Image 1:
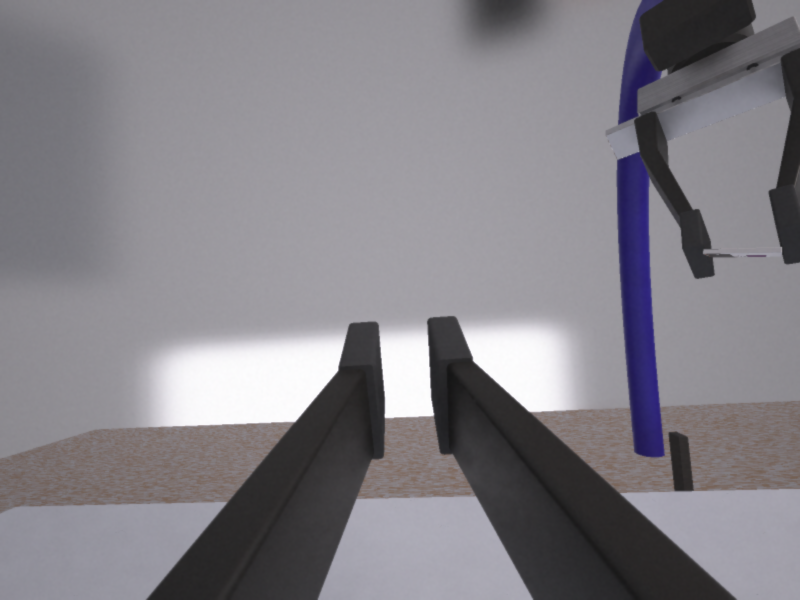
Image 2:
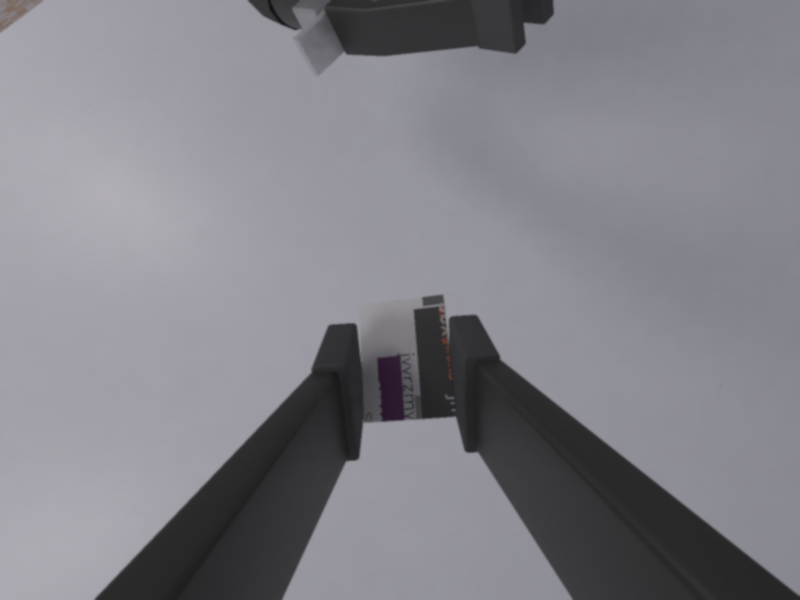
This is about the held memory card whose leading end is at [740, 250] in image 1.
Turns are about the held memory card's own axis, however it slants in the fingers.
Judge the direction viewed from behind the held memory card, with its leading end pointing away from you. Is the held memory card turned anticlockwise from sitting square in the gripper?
yes
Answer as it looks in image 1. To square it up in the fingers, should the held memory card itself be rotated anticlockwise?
yes
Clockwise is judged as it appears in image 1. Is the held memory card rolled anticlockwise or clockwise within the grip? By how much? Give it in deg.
clockwise, 12°
